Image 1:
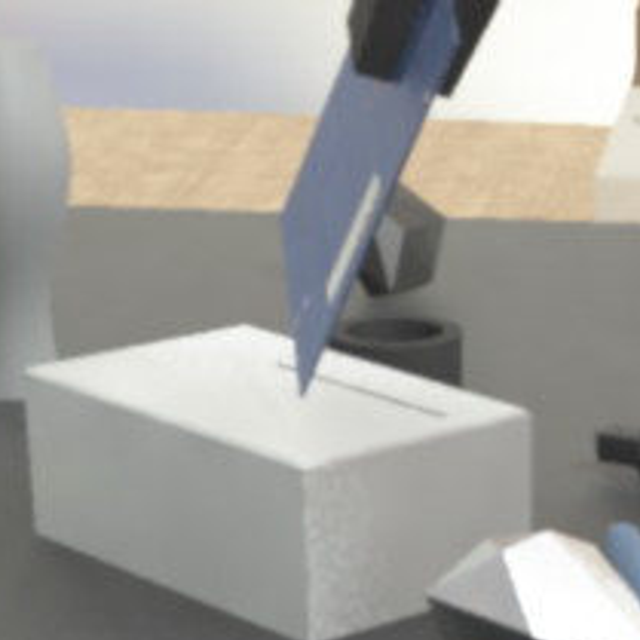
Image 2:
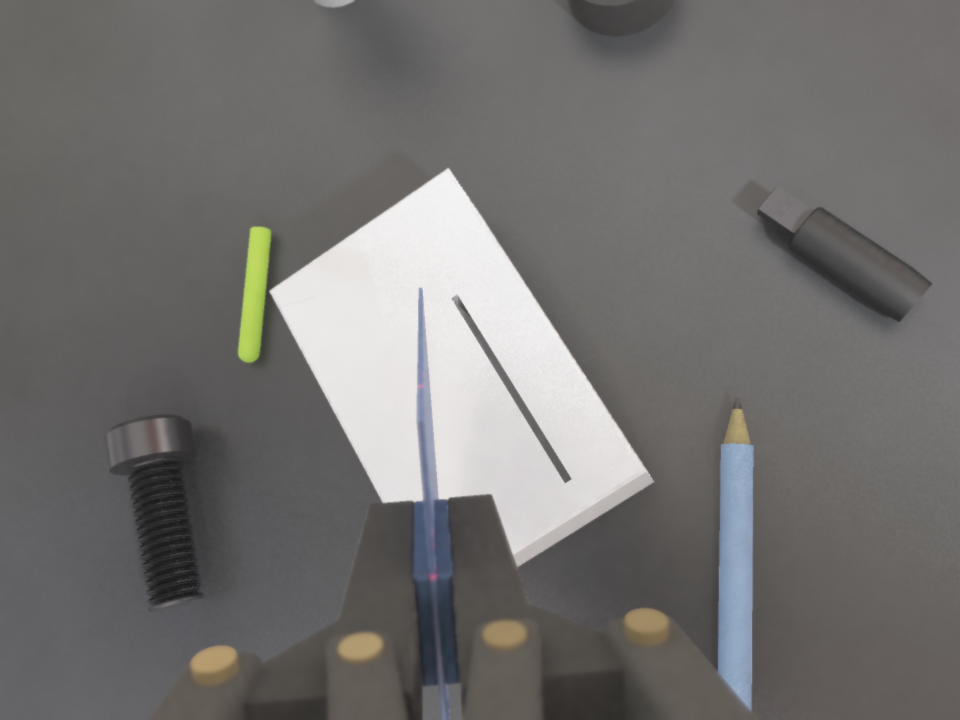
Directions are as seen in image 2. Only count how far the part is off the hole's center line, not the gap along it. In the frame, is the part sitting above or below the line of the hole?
Below

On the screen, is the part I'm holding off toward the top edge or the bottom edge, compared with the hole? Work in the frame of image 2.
bottom

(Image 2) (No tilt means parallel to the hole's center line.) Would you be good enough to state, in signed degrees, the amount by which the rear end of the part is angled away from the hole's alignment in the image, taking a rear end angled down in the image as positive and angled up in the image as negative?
+27°

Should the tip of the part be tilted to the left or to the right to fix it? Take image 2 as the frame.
The tip should be tilted to the right.

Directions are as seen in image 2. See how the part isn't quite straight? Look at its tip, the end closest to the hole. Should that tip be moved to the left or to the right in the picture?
Right

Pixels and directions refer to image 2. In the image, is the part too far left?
Yes

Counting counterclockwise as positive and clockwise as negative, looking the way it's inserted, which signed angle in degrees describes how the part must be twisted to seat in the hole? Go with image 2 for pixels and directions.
30°

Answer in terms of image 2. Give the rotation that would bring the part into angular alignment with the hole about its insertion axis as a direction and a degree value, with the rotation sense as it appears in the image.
anticlockwise 30 deg

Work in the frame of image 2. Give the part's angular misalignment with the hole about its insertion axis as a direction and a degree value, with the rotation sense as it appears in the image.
clockwise 30 deg
